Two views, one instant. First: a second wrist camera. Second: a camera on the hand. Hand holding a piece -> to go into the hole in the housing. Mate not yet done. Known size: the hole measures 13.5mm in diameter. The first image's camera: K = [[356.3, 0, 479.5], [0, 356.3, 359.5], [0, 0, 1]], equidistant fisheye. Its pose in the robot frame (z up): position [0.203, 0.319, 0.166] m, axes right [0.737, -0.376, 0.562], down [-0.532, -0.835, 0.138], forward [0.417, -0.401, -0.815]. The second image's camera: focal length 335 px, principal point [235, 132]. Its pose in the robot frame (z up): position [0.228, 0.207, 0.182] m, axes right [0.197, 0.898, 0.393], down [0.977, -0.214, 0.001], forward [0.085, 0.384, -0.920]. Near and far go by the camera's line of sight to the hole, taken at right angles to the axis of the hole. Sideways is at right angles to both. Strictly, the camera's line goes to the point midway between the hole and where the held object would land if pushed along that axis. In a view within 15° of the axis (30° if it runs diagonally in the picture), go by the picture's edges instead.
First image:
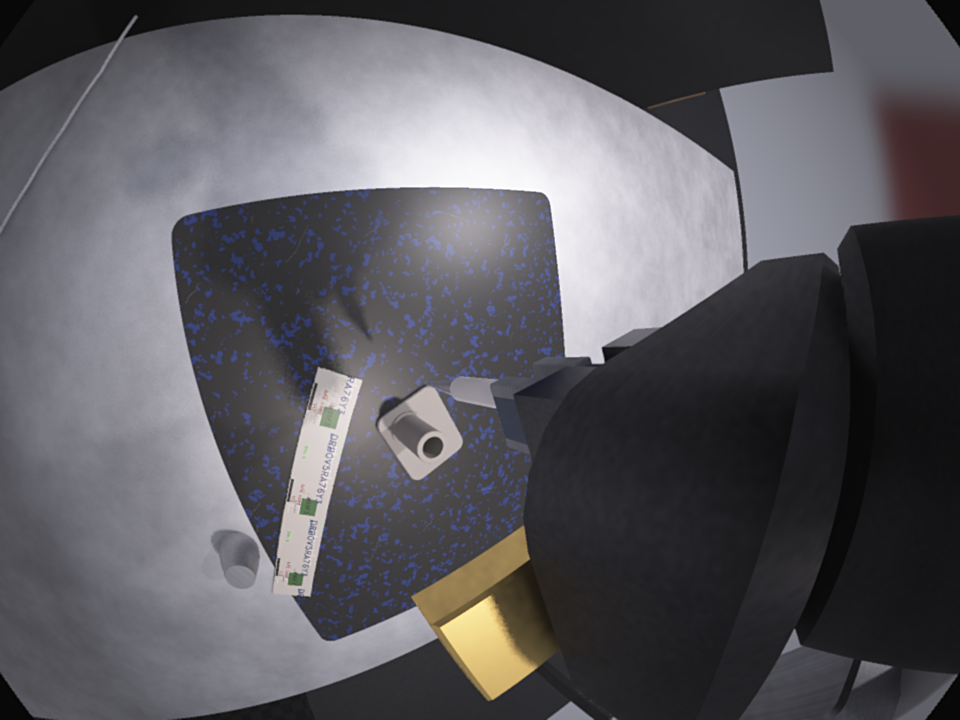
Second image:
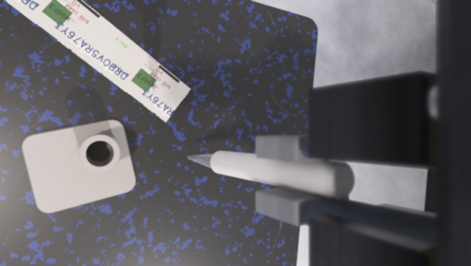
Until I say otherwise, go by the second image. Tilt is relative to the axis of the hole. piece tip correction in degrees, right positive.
8
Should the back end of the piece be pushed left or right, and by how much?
Left, 8°
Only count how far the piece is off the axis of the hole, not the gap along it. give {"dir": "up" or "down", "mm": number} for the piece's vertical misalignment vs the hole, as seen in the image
{"dir": "down", "mm": 2.0}
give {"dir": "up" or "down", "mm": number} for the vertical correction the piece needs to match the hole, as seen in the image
{"dir": "up", "mm": 2.0}
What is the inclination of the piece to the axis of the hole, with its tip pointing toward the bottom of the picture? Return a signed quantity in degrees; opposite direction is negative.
0
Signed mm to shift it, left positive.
42.5 mm
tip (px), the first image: [427, 383]
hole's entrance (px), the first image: [433, 447]
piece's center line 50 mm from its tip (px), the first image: [481, 391]
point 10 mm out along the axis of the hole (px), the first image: [441, 453]
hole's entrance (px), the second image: [100, 153]
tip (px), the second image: [188, 157]
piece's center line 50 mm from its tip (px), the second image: [239, 165]
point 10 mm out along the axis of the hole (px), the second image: [100, 154]
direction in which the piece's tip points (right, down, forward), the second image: [-0.52, 0.00, 0.85]
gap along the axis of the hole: 14.7 mm
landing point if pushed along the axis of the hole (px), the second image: [181, 155]
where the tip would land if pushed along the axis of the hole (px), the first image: [415, 378]
